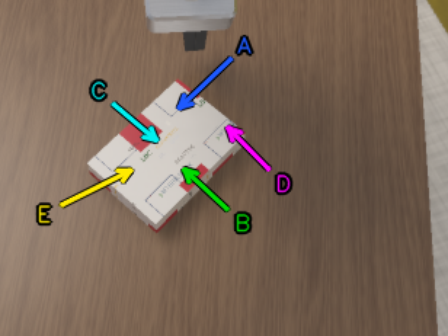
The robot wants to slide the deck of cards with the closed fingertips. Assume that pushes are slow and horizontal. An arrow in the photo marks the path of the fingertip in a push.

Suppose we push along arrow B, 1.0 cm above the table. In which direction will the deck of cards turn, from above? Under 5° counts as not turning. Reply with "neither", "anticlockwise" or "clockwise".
neither
